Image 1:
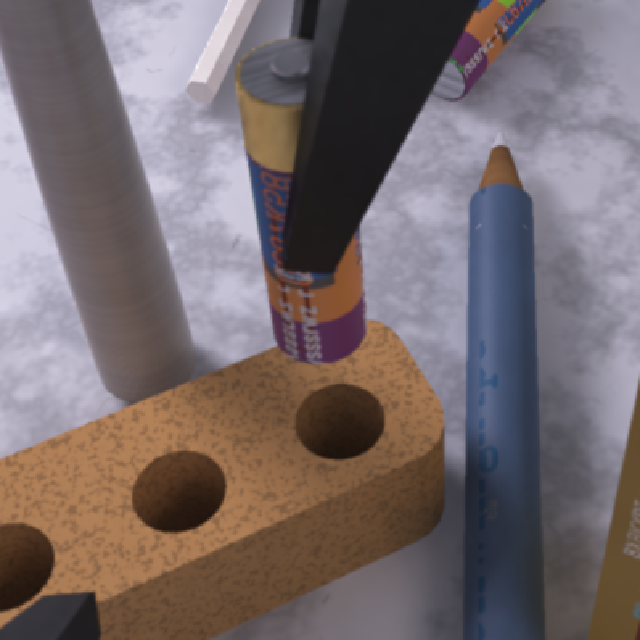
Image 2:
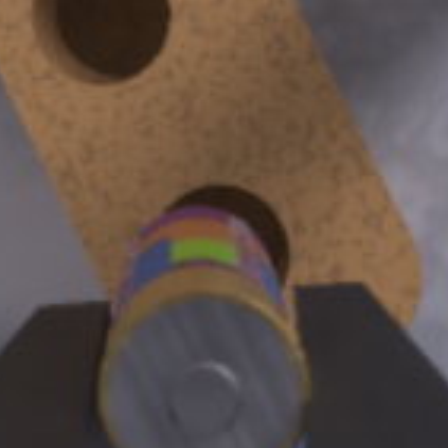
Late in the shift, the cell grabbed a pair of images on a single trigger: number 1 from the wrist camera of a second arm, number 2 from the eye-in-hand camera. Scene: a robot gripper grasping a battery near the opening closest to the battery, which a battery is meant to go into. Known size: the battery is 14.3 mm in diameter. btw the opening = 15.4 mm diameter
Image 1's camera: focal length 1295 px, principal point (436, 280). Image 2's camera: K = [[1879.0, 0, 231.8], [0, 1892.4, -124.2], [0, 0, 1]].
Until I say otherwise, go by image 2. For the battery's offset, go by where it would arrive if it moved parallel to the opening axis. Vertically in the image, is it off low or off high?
High

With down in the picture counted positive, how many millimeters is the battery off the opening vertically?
-1.2 mm

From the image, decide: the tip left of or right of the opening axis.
Left

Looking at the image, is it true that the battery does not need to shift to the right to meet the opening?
No

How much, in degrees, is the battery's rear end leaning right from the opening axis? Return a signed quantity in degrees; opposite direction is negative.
3

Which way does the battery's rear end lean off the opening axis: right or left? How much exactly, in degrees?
Right, 3°

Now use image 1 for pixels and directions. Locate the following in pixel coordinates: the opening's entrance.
(340, 421)

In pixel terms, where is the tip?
(320, 329)

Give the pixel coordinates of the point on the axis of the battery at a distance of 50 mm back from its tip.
(291, 70)

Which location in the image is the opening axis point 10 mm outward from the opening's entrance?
(336, 387)

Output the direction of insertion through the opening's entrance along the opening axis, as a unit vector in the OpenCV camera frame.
[0.01, 0.63, 0.77]

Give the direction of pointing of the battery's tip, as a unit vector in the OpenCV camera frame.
[0.01, 0.67, 0.74]

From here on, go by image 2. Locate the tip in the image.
(197, 283)

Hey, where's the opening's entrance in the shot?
(219, 256)

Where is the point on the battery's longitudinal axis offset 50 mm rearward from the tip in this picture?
(204, 396)

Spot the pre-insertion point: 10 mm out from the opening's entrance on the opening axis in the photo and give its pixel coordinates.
(216, 269)

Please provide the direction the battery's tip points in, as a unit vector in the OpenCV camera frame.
[-0.03, 0.06, 1.00]

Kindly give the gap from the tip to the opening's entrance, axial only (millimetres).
27.4 mm

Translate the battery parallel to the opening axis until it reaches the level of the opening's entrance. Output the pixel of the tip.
(207, 244)

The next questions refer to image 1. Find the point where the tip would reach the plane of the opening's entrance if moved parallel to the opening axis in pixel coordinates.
(332, 427)

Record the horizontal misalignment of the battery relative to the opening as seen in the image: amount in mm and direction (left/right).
1.4 mm left

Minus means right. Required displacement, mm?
-1.4 mm
